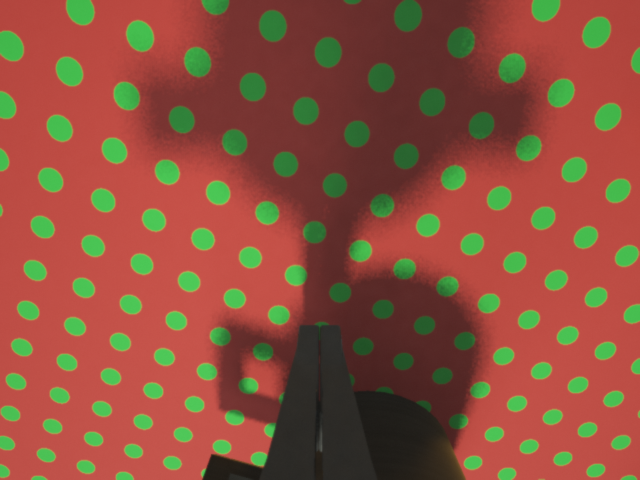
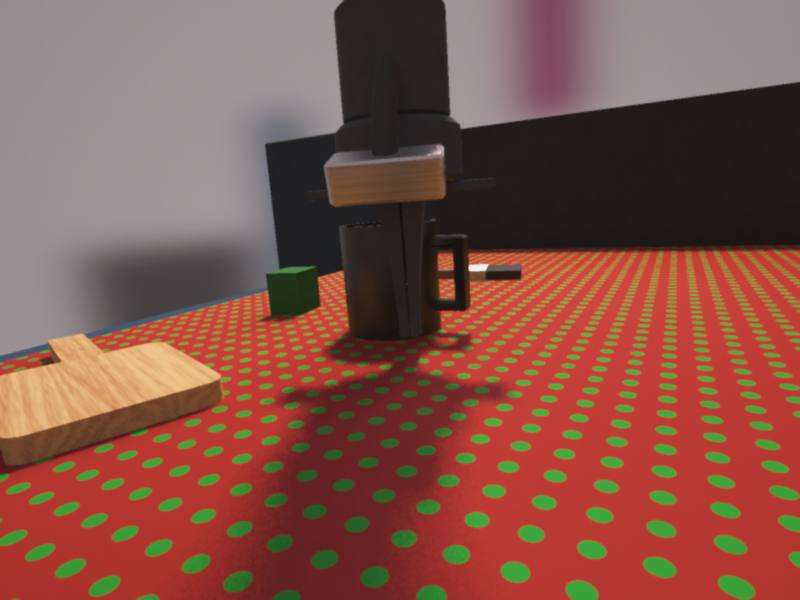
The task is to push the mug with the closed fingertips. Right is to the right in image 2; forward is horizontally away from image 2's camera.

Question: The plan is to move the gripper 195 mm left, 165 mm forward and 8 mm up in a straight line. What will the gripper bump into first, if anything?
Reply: The mug
